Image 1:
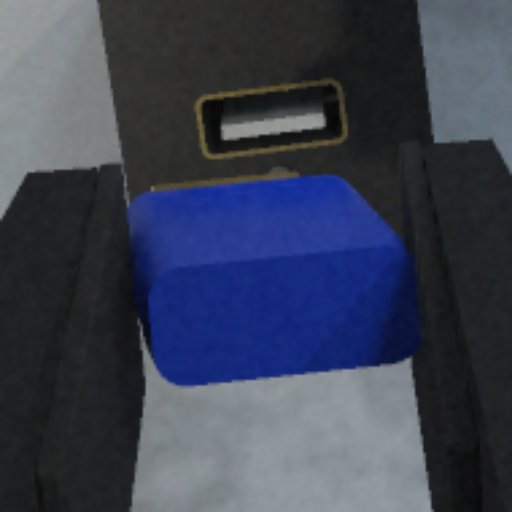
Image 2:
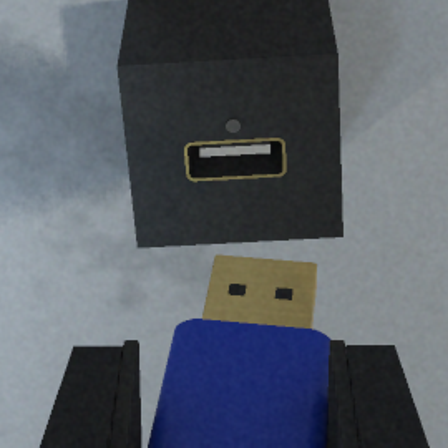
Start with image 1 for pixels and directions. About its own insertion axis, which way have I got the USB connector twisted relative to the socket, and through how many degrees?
Clockwise, through 3 degrees.
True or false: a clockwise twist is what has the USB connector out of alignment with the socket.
True
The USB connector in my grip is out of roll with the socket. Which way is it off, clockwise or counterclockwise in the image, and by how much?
Clockwise, by 3°.
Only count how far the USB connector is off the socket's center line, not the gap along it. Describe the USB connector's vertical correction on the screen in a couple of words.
Move it up
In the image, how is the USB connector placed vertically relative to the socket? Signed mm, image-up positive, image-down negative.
-0.7 mm
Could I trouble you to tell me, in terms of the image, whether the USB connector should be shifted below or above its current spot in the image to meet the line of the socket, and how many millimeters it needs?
Above, 0.7 mm
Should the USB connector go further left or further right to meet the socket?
right
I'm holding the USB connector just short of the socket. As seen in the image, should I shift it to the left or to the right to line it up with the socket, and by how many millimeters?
To the right, 3.3 mm
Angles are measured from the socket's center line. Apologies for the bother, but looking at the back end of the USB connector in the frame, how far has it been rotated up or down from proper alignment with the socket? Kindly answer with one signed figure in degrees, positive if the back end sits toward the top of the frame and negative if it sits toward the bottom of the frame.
+7°
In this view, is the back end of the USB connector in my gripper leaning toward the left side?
No
